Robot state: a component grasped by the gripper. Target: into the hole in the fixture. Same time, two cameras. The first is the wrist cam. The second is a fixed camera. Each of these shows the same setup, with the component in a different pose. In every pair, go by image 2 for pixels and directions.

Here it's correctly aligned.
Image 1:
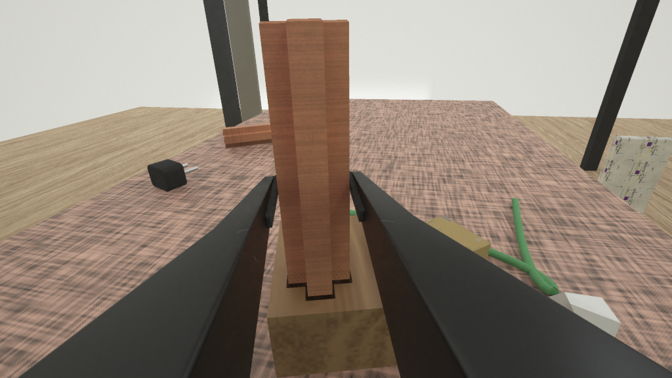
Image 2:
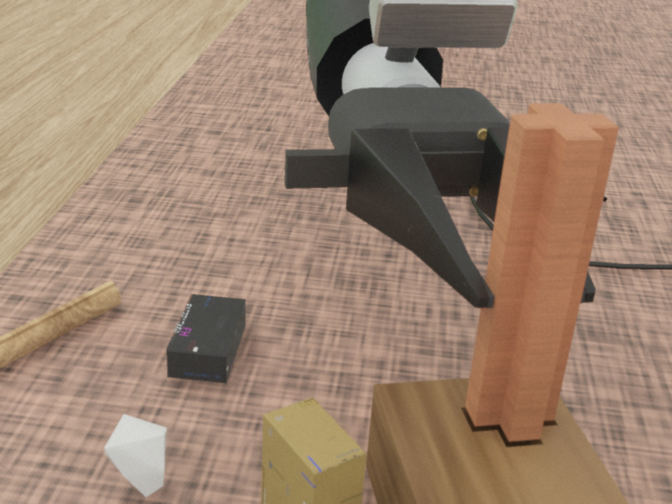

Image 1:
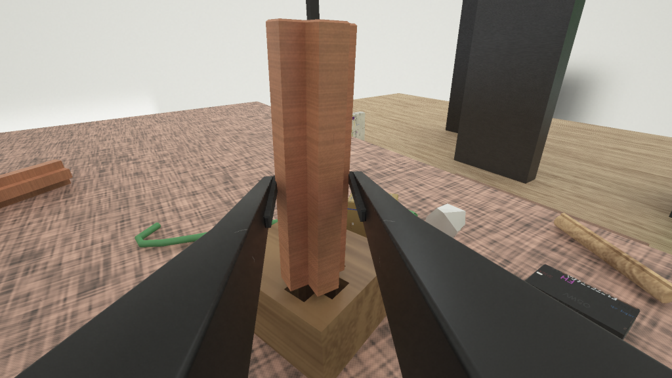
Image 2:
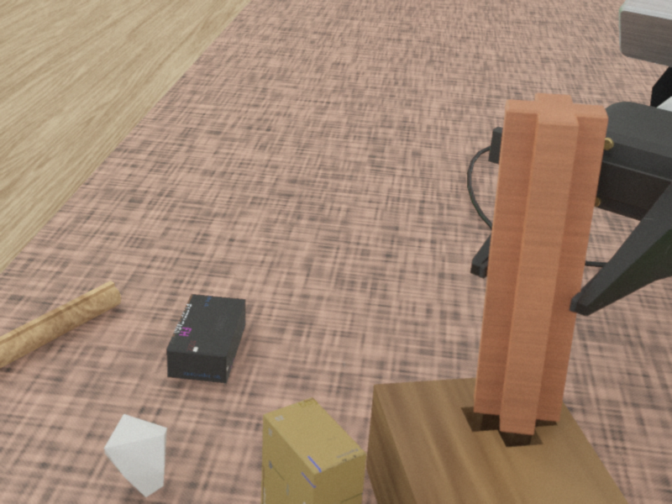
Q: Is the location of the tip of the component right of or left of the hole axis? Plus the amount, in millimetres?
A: right, 1.8 mm
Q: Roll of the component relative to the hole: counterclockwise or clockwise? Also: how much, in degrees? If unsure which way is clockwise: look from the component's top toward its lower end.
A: clockwise, 20 deg
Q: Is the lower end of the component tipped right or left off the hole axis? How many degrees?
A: right, 3 deg
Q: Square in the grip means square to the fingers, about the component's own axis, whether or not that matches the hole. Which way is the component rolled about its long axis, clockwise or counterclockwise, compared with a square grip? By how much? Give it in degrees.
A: counterclockwise, 27 deg
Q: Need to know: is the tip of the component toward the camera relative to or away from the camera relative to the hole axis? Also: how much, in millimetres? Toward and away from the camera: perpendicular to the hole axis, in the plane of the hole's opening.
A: away, 1.0 mm
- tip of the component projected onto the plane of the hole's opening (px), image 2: (514, 415)
